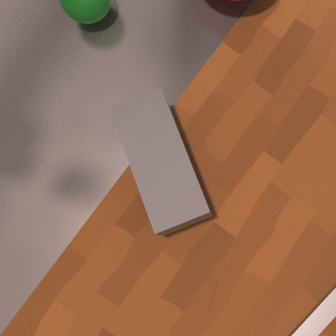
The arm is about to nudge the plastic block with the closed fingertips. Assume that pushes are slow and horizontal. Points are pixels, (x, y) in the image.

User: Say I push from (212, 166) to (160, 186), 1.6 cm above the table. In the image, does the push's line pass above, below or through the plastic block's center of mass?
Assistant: Below it

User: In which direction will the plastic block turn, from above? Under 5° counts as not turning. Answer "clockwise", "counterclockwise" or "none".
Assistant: clockwise
